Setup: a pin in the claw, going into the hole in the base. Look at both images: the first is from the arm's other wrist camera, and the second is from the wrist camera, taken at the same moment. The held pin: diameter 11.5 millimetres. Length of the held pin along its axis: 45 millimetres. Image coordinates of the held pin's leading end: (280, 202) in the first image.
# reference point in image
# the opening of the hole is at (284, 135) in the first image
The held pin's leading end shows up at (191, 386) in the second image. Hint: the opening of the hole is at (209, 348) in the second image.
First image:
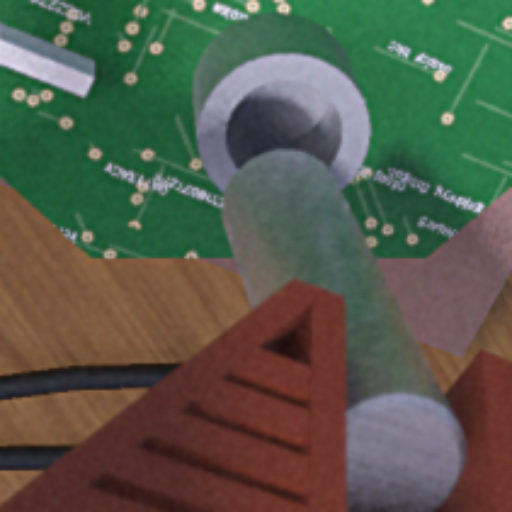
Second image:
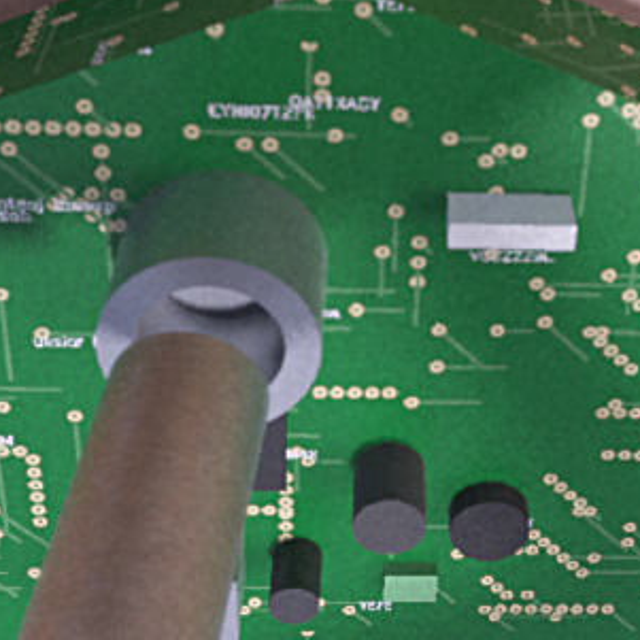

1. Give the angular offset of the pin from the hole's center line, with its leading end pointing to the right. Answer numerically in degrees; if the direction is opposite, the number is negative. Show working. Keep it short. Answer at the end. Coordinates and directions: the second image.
Leading end at (191, 386)
20 mm back along its center line: (127, 615)
If it were straight, that would be at (152, 605)
The difference has a component of 22.7 px to the left
At about 16.92 px/mm, that's 22.7 / 16.92 = 1.3 mm
Its rear end leans asin(1.3 / 20) = 4° that way, so its leading end points to the right
Final answer: 4
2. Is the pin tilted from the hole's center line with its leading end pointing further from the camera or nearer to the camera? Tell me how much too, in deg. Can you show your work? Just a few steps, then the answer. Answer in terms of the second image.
If it were straight, the pin would be seen about 41° from end-on
It's seen about 44° from end-on
Its rear end leans 44 - 41 = 3° further from the camera, so its leading end points nearer to the camera
Final answer: nearer, 3°
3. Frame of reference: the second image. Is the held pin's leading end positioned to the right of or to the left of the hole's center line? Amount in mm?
left, 0.8 mm
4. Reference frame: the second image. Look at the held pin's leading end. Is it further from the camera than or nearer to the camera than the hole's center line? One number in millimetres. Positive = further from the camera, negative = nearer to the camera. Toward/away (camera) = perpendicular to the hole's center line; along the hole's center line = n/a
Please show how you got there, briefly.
The second image: leading end at (191, 386), hole at (209, 348)
The first image: leading end at (280, 202), hole at (284, 135)
Let g be the gap along the axis, d the offset away from the second image's camera, and s the offset to the right in the second image
s ≈ -0.8 mm
In the second image it looks 2.9 mm out along the axis: 0.63 g + 0.77 d = 2.9
In the first image it looks 6.2 mm out along the axis: 0.41 g - 0.62 d - 0.66 s = 6.2
Solving: g = 8.7 mm, d = -3.4 mm
Final answer: -3.4
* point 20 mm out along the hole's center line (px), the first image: (305, 225)
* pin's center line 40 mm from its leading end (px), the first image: (375, 429)
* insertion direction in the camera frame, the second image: [-0.07, -0.51, 0.86]
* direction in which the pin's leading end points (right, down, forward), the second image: [0.01, -0.55, 0.84]
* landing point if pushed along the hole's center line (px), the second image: (204, 312)
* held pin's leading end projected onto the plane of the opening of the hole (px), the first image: (272, 164)
